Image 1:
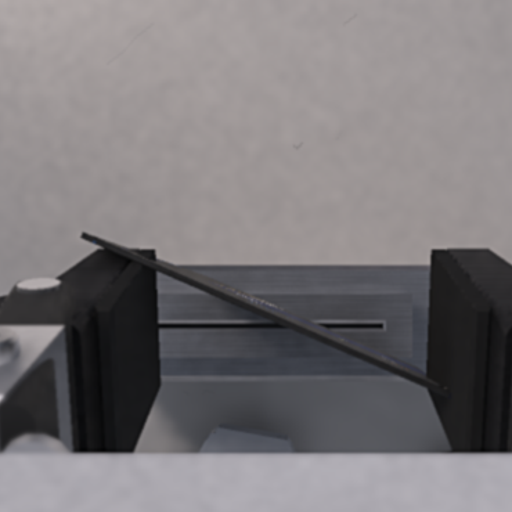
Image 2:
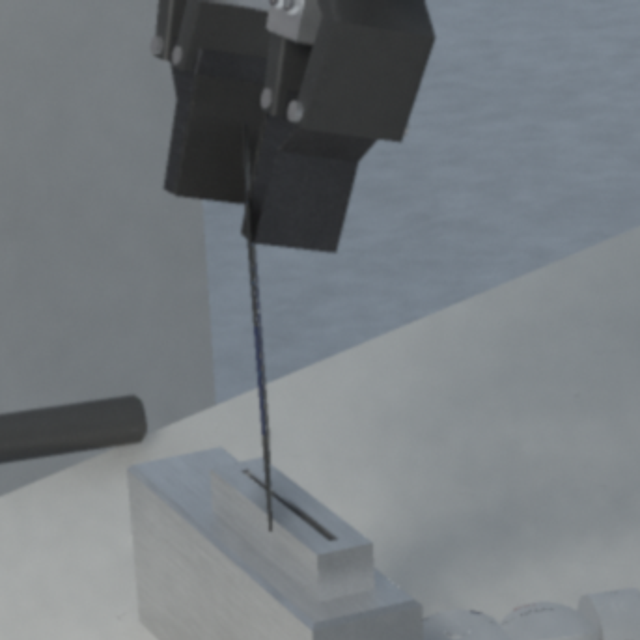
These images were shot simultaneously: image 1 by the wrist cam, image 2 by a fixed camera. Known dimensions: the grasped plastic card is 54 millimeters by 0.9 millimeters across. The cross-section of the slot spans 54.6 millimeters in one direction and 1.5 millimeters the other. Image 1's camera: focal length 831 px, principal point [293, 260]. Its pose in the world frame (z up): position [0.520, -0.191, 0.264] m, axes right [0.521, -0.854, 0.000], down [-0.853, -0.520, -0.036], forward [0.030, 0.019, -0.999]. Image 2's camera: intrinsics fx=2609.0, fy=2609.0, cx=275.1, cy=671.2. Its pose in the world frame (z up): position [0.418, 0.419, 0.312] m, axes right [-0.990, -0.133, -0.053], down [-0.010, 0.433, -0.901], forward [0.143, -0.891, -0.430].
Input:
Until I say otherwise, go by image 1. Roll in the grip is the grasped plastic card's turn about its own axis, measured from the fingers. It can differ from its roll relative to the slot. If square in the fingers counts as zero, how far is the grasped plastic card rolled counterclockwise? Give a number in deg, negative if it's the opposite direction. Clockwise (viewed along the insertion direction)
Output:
-23
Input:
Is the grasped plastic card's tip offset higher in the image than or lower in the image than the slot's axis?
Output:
Higher
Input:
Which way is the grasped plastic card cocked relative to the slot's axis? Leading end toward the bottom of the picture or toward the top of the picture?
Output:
Down
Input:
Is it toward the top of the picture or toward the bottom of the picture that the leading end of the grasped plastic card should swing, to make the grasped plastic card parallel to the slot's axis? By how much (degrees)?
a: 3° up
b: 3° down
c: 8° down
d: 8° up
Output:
a
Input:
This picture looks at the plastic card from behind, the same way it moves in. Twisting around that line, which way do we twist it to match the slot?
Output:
Counterclockwise.
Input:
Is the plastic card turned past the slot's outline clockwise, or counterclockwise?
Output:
clockwise
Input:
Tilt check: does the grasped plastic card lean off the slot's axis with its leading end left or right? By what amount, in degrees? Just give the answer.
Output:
5° right
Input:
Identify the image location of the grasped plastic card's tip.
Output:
[309, 322]
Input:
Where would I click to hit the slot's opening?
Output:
[269, 325]
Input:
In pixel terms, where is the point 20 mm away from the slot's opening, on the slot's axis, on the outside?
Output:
[266, 330]
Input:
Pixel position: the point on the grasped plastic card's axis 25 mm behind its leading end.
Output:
[300, 320]
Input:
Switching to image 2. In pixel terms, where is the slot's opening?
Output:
[288, 503]
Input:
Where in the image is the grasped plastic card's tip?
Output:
[269, 481]
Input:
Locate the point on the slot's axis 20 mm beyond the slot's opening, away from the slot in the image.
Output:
[284, 429]
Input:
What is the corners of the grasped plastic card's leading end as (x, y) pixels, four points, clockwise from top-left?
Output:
[266, 437], [269, 436], [272, 529], [268, 529]
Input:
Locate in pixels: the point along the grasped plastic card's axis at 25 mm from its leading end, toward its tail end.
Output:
[262, 393]
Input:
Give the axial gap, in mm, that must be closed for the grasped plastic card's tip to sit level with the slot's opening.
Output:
3.0 mm
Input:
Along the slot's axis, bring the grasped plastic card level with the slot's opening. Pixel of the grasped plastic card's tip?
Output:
[269, 492]
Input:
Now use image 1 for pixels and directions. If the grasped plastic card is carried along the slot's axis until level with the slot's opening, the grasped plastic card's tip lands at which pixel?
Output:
[309, 322]
